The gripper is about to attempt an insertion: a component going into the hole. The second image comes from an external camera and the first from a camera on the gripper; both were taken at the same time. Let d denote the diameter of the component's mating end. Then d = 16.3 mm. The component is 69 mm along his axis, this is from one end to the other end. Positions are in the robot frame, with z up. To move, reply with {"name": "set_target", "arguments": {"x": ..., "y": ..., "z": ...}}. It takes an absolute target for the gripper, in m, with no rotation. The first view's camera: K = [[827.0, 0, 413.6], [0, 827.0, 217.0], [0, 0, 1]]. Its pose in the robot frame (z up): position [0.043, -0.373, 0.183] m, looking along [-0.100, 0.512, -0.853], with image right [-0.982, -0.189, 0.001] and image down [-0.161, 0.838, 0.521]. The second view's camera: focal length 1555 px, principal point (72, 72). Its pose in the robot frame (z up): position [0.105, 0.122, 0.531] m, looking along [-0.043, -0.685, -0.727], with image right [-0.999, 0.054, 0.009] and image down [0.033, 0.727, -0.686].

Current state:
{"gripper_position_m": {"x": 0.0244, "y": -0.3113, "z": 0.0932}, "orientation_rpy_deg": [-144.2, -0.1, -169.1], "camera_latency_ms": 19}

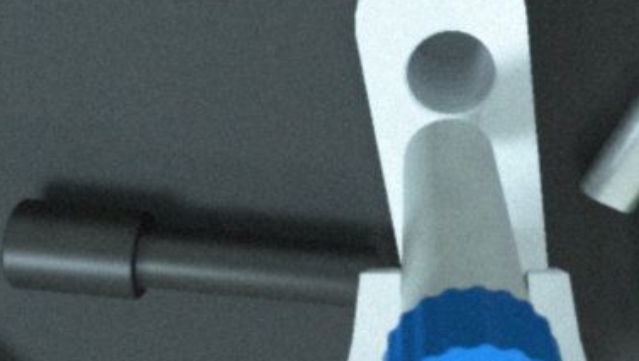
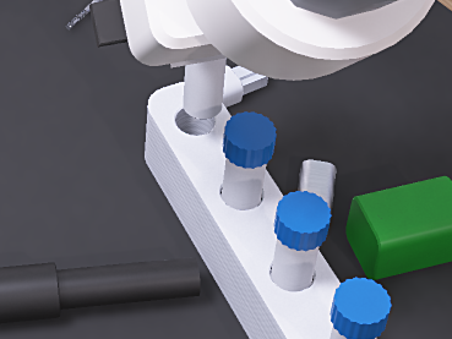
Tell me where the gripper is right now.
{"x": 0.0244, "y": -0.3113, "z": 0.0932}

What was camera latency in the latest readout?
19 ms

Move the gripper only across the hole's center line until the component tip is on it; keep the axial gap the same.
{"name": "set_target", "arguments": {"x": 0.0252, "y": -0.3202, "z": 0.0932}}
